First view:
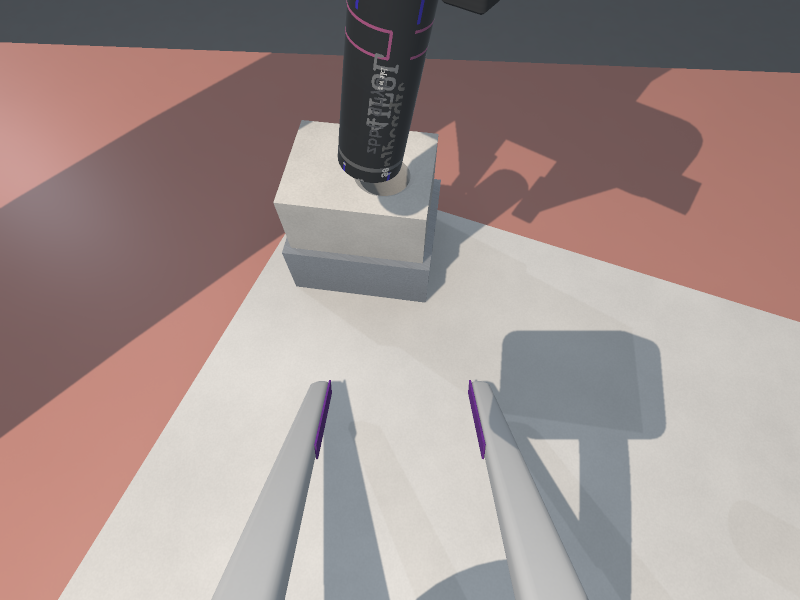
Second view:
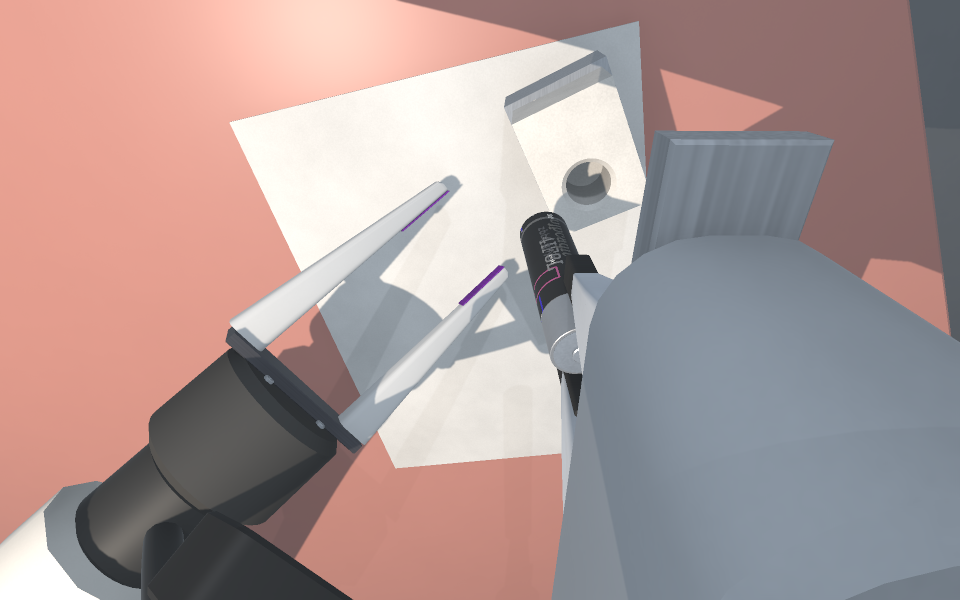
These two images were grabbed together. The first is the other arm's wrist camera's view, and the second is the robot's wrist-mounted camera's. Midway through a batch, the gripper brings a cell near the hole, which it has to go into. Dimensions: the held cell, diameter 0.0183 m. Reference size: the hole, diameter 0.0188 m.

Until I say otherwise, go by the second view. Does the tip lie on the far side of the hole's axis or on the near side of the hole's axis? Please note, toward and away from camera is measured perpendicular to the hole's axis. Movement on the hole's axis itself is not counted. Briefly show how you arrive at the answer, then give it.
The second view: tip at [543, 232], hole at [589, 185]
The first view: tip at [369, 160], hole at [384, 172]
Let g be the gap along the axis, d the offset away from the second view's camera, and s the offset to the right in the second view
s ≈ -21.5 mm
In the second view it looks 10.0 mm out along the axis: 0.35 g + 0.93 d + 0.14 s = 10.0
In the first view it looks 3.4 mm out along the axis: 0.68 g - 0.25 d + 0.69 s = 3.4
Solving: g = 28.1 mm, d = 3.4 mm
Answer: far side
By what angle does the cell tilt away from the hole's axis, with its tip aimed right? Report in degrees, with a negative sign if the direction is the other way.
-6
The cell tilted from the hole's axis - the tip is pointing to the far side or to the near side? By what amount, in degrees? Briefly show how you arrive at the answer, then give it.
If it were straight, the cell would be seen about 24° from end-on
It's seen about 32° from end-on
Its back end leans 32 - 24 = 8° to the far side, so its tip points to the near side
Answer: 8 degrees to the near side
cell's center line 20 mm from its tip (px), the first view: [378, 98]
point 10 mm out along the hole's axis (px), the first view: [383, 151]
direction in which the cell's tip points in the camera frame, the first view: [-0.17, 0.50, 0.85]
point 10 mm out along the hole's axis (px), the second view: [592, 193]
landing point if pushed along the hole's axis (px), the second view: [540, 205]
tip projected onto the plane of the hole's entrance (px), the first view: [374, 220]
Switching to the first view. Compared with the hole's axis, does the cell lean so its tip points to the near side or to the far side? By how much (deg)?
2 degrees to the near side
